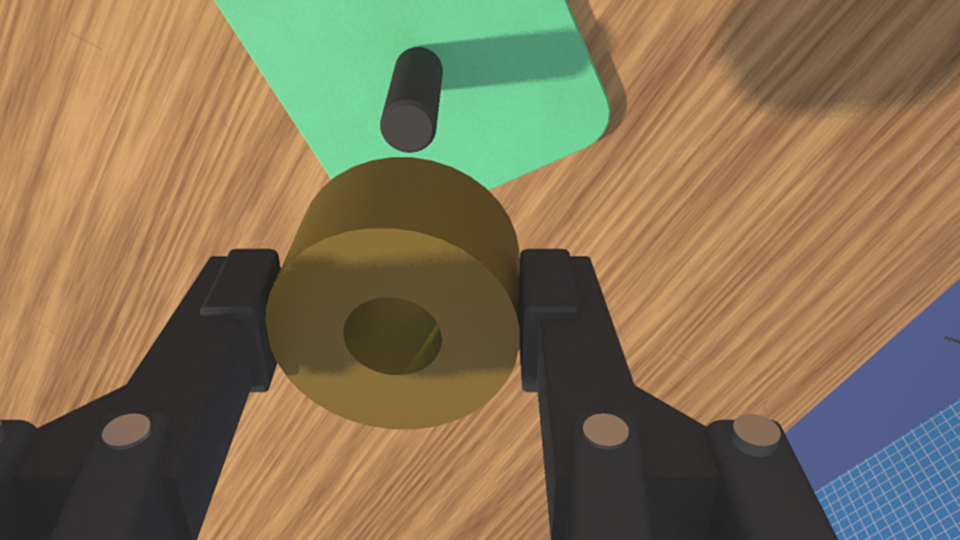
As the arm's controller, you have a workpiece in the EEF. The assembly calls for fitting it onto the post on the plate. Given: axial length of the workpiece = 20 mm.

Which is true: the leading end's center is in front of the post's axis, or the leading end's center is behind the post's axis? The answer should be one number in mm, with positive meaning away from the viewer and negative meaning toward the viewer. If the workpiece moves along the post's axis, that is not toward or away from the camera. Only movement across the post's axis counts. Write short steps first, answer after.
Leading end at (409, 256), post at (408, 128)
Gap along the axis ≈ 40.9 mm
Pushed straight on, it lands at (424, 145)
Its miss has a component of 13.5 px away from the viewer
Scale that way ≈ 4.75 px/mm
Offset = 13.5 / 4.75 = 2.8 mm
Answer: +2.8
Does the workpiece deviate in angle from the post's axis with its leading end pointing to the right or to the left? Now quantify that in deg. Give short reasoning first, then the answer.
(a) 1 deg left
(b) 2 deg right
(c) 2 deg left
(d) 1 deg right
Leading end at (409, 256)
20 mm back along its center line: (392, 337)
If it were straight, that would be at (398, 336)
The difference has a component of 5.6 px to the left
At about 7.57 px/mm, that's 5.6 / 7.57 = 0.7 mm
Its rear end leans asin(0.7 / 20) = 2° that way, so its leading end points to the right
Answer: b
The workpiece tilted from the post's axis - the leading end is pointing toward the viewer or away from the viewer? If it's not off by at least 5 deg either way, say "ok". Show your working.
Leading end at (409, 256)
20 mm back along its center line: (392, 337)
If it were straight, that would be at (398, 336)
The difference has a component of 2.1 px away from the viewer
At about 5.97 px/mm, that's 2.1 / 5.97 = 0.4 mm
Its rear end leans asin(0.4 / 20) = 1° that way, so its leading end points toward the viewer
Answer: ok
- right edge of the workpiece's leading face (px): (516, 275)
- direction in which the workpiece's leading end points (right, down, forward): [0.04, -0.55, 0.83]
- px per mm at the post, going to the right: 5.2
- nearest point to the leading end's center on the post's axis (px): (387, 236)
